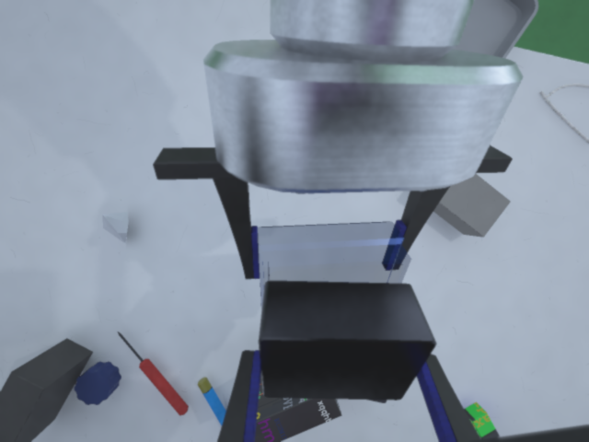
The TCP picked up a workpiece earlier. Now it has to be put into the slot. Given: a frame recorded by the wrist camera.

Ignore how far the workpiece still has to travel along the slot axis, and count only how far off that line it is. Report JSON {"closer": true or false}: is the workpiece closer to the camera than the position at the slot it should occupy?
{"closer": true}

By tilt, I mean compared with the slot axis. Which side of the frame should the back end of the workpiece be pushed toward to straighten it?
Right

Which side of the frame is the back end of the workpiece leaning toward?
Left

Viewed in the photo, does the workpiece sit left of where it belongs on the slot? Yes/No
Yes

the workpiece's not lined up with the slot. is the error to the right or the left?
to the left

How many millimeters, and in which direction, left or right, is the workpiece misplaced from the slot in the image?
1.4 mm, left
